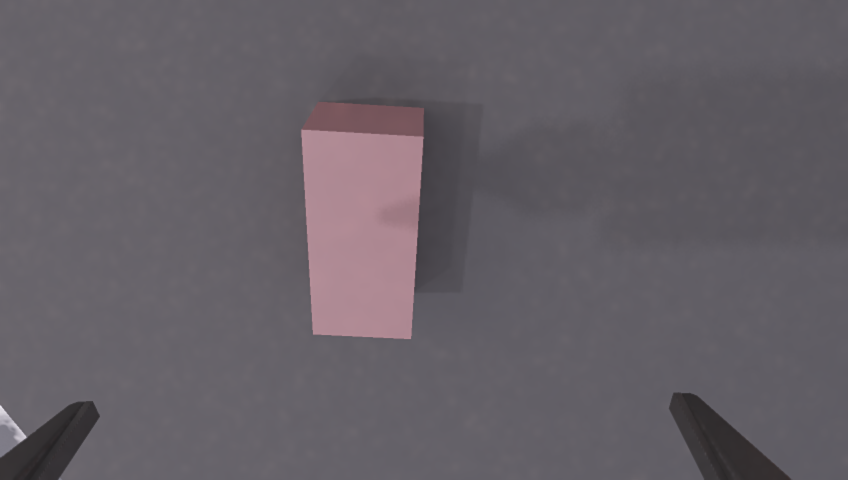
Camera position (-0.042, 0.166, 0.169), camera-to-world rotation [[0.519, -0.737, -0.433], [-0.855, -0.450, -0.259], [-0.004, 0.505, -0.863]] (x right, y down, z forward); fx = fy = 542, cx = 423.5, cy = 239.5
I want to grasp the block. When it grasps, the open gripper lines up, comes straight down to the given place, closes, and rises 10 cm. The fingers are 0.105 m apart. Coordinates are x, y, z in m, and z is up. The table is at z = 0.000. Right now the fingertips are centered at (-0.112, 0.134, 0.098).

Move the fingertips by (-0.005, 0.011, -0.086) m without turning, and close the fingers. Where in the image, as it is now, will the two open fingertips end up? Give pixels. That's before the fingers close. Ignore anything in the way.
(197, 197) and (526, 191)

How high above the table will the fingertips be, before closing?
0.012 m

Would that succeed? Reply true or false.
true

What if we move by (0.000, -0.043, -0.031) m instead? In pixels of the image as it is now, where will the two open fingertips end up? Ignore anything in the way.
(332, 377) and (749, 370)

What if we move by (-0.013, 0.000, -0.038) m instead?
(161, 324) and (574, 317)

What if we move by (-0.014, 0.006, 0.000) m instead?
(48, 439) and (595, 432)

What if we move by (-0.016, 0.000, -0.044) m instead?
(167, 318) and (562, 311)
